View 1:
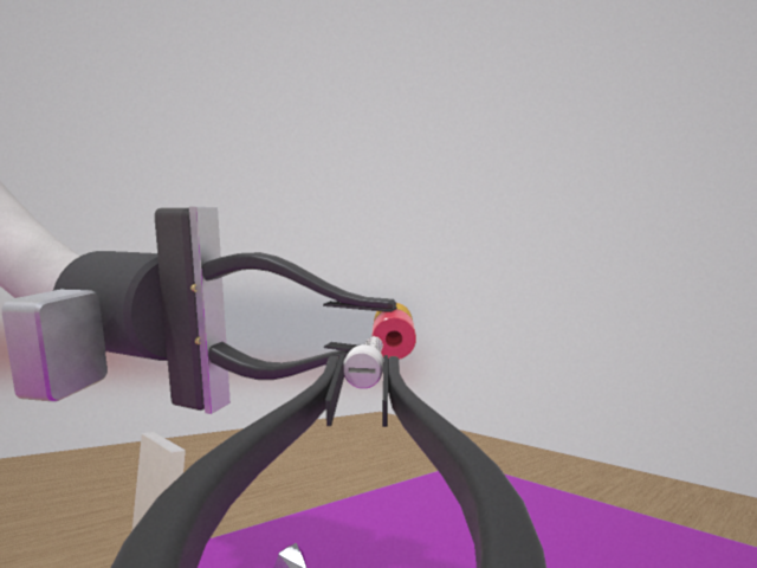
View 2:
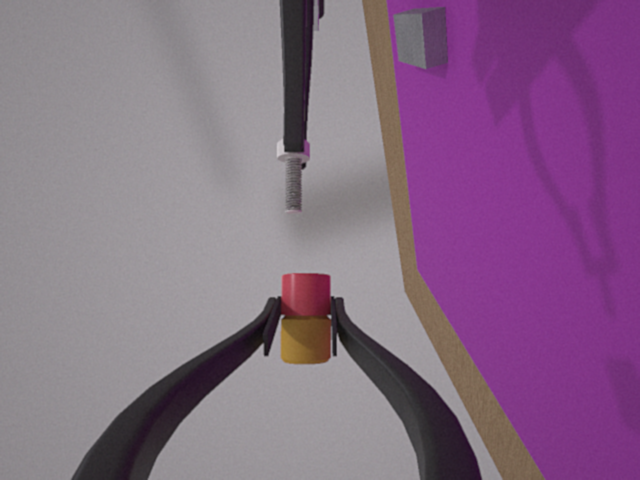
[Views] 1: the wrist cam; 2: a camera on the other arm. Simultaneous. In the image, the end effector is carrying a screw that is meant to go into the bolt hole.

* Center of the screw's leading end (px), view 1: [374, 344]
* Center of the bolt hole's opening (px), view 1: [394, 338]
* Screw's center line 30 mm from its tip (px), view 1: [363, 368]
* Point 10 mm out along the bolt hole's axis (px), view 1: [394, 344]
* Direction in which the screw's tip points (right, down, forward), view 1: [0.12, -0.18, 0.98]
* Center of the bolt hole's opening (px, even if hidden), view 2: [306, 275]
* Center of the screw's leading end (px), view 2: [293, 212]
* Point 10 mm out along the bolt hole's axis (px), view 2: [306, 254]
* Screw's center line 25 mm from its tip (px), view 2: [293, 158]
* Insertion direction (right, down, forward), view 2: [0.00, 0.98, -0.17]
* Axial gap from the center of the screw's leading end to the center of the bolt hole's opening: 28.1 mm
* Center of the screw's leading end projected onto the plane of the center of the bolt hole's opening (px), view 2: [292, 273]
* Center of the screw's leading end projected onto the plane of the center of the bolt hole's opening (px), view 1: [375, 328]

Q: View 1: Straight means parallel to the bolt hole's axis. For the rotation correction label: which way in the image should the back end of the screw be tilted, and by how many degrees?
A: Right, 6°

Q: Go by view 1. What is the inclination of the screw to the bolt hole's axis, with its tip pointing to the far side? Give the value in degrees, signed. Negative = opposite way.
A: 0

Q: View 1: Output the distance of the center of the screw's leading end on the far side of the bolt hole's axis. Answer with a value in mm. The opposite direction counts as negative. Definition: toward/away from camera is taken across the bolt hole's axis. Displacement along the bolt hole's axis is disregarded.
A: -5.3

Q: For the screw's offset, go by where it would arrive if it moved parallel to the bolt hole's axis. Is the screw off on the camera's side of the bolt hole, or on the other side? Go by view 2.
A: the camera's side

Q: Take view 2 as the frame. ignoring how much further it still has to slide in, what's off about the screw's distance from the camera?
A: it's too close
